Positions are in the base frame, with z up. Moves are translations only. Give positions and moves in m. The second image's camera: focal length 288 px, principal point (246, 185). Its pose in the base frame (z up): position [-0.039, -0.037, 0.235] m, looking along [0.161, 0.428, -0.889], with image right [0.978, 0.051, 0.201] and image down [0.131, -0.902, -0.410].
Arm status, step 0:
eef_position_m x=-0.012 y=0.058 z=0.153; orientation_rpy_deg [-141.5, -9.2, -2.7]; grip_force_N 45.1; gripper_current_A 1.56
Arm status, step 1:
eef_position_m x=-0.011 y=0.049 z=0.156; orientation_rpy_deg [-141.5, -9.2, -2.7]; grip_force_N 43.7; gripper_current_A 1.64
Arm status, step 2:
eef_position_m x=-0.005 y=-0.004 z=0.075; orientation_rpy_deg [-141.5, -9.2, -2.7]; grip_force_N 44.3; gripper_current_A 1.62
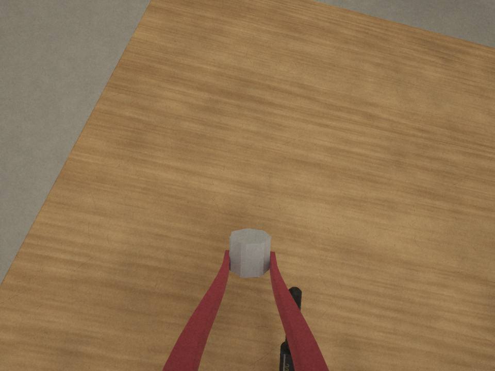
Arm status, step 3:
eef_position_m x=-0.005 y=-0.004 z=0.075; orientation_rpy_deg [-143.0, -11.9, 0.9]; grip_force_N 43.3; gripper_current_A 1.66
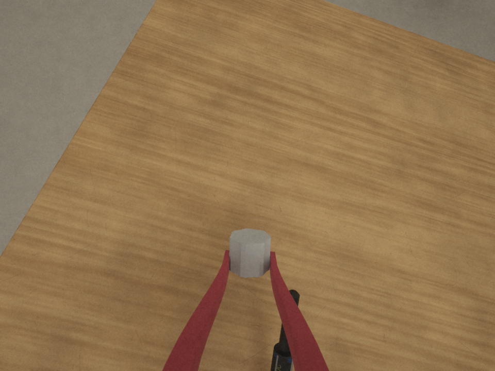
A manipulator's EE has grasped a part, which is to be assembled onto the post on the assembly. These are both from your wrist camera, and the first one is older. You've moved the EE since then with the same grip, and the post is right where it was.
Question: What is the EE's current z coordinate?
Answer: 0.075
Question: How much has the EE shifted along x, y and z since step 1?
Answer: x=0.006 y=-0.053 z=-0.081
